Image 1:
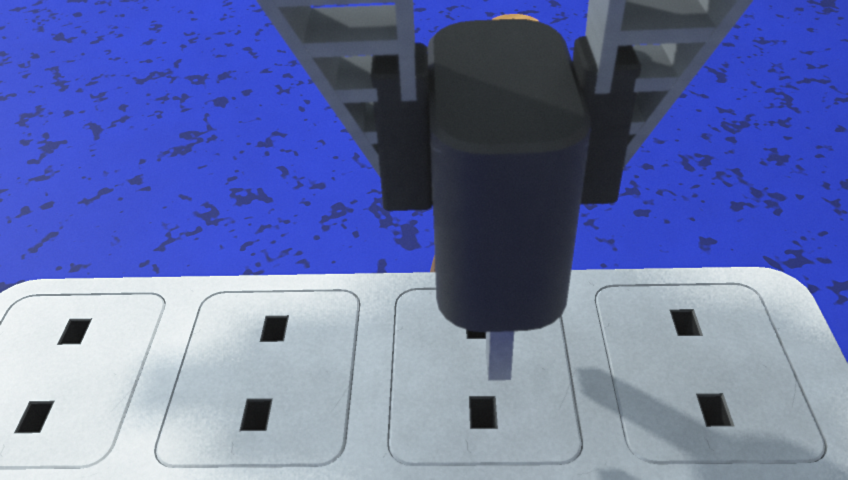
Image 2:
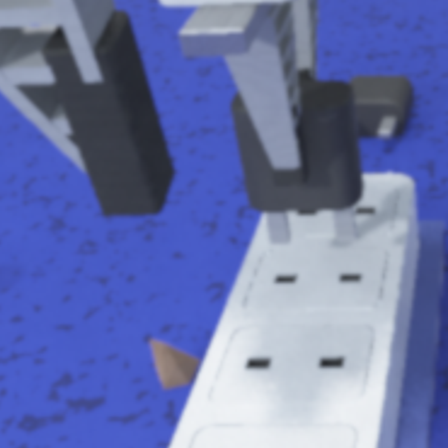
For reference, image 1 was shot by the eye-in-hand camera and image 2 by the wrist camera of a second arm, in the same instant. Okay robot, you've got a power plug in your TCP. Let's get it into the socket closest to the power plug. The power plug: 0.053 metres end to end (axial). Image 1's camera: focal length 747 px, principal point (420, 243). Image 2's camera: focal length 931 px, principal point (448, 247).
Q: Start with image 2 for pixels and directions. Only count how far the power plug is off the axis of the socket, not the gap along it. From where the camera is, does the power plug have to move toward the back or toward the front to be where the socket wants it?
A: front
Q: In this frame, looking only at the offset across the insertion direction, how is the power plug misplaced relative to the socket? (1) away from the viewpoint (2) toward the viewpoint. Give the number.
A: 1
